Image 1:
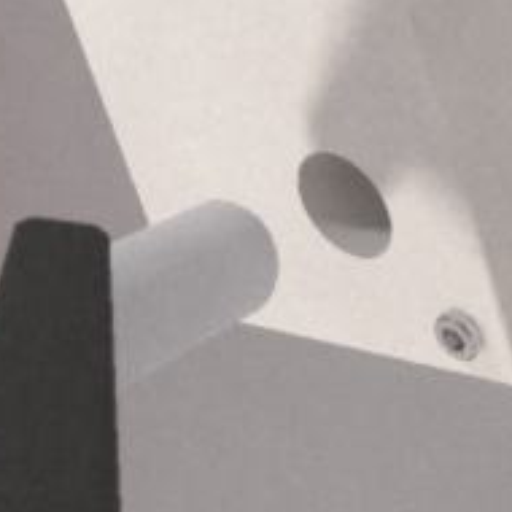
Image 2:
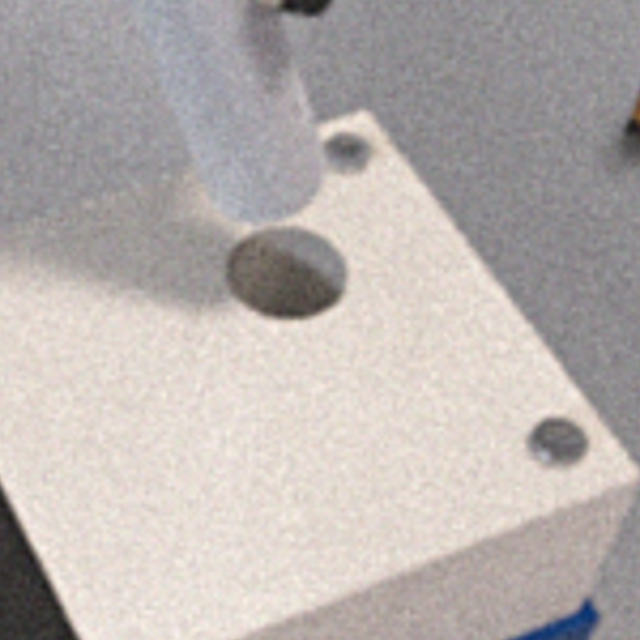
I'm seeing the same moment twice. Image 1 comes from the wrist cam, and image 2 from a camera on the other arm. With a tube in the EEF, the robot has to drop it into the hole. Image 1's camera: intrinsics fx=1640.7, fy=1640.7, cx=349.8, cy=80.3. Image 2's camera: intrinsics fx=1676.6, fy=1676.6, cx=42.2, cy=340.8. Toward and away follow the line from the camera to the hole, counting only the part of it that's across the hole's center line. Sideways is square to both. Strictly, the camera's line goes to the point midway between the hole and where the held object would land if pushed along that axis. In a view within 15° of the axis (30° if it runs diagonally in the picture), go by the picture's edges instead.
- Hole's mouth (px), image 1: (343,205)
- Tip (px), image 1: (233,255)

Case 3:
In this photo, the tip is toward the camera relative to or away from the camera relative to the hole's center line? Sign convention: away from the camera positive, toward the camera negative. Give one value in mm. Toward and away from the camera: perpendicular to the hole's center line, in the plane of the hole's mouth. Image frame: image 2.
-1.8

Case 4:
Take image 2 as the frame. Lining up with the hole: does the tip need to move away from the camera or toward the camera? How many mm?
Away, 1.8 mm
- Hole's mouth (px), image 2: (286,272)
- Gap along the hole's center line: 14.2 mm
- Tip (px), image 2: (270,184)

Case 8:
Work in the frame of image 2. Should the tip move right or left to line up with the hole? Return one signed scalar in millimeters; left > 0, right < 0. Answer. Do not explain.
-2.5

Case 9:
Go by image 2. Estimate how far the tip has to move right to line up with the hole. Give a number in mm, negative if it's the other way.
2.5
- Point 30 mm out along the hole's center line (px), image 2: (317,44)

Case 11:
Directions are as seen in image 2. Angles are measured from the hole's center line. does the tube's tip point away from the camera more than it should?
no
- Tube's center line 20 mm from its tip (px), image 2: (207,15)
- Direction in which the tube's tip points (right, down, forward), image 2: [0.35, 0.63, 0.69]
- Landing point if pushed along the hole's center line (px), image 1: (333,178)
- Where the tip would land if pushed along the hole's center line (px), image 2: (259,283)

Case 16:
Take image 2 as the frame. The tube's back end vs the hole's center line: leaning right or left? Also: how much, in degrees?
Left, 20°

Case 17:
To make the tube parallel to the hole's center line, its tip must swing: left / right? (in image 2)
Left
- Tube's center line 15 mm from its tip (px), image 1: (130,307)
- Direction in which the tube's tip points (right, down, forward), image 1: [0.52, -0.21, 0.83]
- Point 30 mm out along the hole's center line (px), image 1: (121,381)

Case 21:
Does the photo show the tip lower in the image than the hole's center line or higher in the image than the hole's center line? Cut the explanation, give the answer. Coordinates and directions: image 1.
Higher
